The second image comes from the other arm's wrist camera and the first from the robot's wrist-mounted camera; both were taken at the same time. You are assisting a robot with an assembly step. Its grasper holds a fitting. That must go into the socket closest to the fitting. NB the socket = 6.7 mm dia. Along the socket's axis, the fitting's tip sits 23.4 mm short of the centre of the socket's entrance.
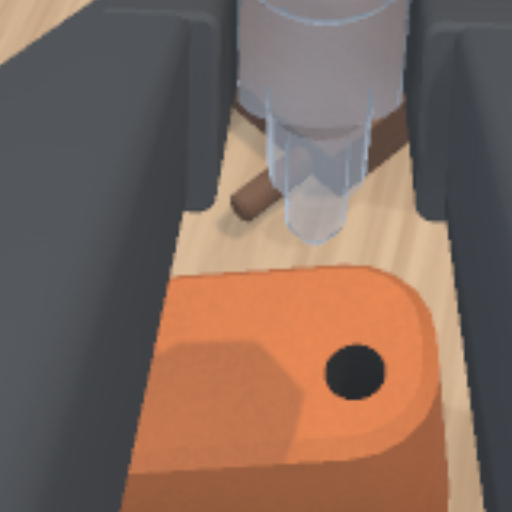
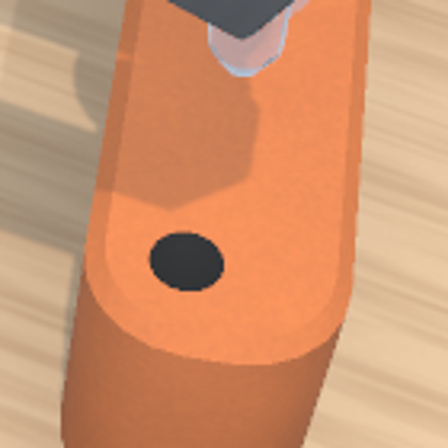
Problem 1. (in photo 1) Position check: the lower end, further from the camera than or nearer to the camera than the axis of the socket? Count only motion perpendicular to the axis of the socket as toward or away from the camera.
Further

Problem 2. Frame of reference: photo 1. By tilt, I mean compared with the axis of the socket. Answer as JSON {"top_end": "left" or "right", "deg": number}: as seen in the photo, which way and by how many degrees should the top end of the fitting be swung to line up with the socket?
{"top_end": "left", "deg": 6}

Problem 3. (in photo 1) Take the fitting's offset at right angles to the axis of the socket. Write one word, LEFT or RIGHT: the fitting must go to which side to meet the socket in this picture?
RIGHT

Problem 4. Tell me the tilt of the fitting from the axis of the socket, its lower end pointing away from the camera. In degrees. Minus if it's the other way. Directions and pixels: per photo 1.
+4
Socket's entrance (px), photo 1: (355, 371)
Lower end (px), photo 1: (314, 231)
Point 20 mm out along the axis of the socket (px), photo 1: (338, 260)
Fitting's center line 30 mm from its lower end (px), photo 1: (322, 31)
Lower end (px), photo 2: (242, 61)
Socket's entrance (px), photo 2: (186, 261)
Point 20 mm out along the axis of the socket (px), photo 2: (220, 107)
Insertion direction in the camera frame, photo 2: [-0.07, 0.58, 0.81]
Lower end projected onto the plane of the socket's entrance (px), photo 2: (201, 245)
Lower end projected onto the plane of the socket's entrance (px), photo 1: (335, 364)
